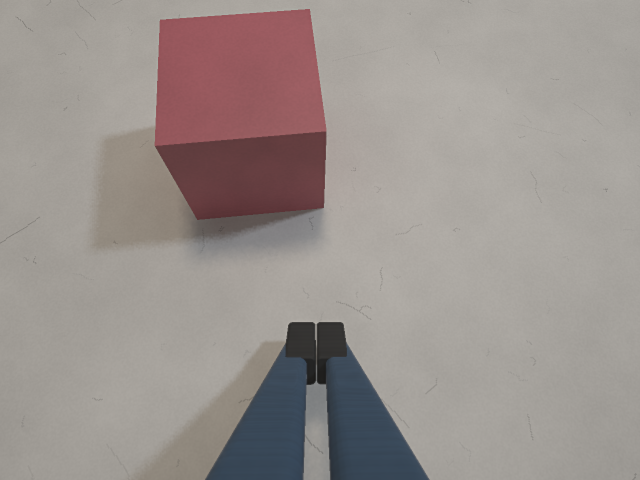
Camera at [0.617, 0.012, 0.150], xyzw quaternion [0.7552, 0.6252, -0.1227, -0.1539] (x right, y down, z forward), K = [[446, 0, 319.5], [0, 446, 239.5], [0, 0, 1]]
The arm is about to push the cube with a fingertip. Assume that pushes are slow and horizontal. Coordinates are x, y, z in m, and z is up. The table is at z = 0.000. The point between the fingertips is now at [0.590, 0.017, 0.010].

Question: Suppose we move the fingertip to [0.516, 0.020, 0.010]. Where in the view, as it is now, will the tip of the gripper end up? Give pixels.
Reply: [286, 137]

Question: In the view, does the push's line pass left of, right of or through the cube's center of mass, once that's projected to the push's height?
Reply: Right of it

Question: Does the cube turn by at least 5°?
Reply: Yes.

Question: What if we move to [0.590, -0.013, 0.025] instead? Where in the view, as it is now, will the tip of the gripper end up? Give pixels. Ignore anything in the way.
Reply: [209, 343]
